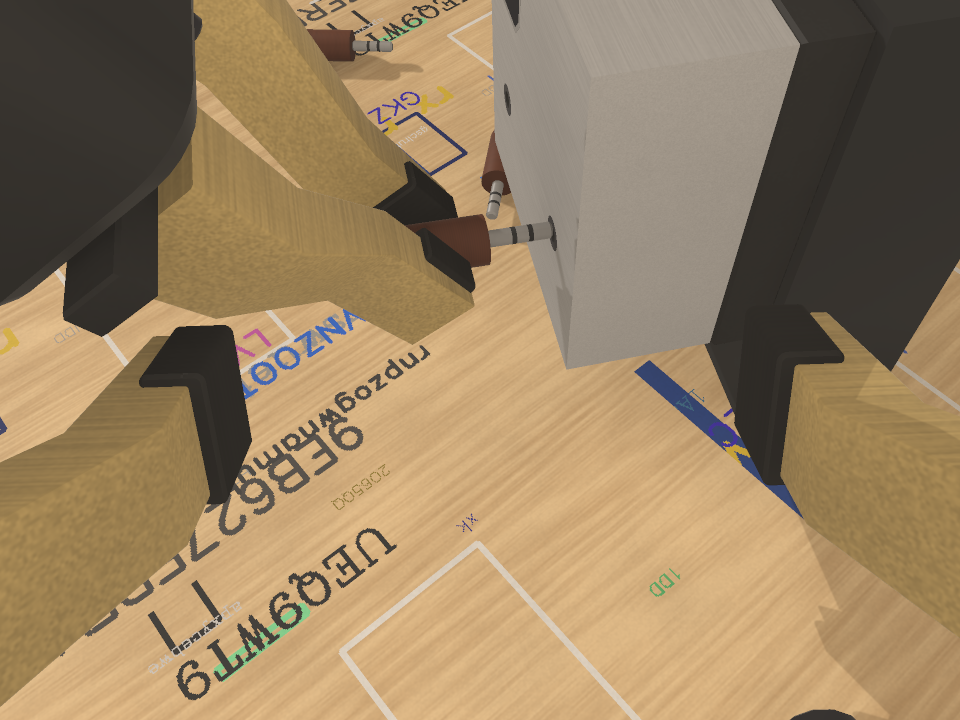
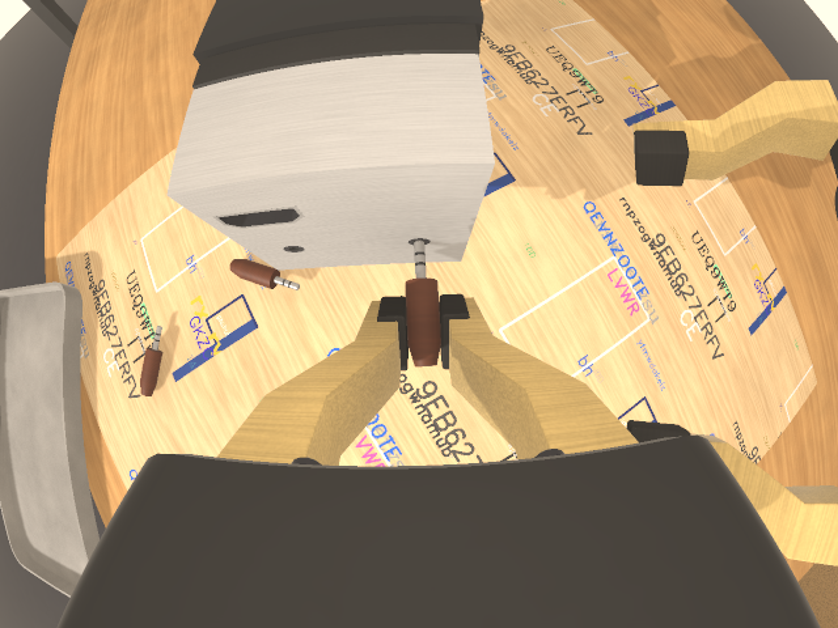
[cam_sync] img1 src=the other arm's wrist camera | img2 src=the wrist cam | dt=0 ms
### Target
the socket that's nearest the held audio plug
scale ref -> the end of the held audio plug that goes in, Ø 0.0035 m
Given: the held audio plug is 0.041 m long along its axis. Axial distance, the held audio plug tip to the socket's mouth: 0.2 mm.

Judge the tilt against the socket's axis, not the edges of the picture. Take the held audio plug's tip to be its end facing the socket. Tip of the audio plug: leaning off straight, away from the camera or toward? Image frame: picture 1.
Away
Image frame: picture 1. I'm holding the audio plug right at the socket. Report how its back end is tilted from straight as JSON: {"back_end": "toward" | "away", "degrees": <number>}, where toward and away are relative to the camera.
{"back_end": "toward", "degrees": 3}
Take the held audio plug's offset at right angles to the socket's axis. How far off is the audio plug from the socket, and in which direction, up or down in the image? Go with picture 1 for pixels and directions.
1 mm up
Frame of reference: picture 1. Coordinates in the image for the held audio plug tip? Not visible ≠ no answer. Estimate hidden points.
[551, 229]
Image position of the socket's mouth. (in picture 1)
[552, 233]
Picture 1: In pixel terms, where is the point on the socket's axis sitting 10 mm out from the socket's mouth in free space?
[505, 241]
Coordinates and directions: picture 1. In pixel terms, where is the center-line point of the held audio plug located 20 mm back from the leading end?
[456, 243]
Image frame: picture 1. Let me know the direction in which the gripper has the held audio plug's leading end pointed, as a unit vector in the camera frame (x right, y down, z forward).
[0.98, -0.17, 0.14]
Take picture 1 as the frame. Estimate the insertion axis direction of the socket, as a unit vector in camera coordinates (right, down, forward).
[0.98, -0.18, 0.09]
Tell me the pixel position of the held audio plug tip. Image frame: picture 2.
[419, 241]
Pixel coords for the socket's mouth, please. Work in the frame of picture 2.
[419, 241]
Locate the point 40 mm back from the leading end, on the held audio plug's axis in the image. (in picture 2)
[425, 364]
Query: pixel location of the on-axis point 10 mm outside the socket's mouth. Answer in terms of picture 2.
[420, 271]
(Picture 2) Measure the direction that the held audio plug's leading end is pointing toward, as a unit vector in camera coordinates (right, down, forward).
[-0.05, -0.98, 0.18]
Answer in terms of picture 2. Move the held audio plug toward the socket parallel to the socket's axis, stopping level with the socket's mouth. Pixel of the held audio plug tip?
[419, 240]
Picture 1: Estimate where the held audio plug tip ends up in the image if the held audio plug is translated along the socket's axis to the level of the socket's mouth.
[552, 229]
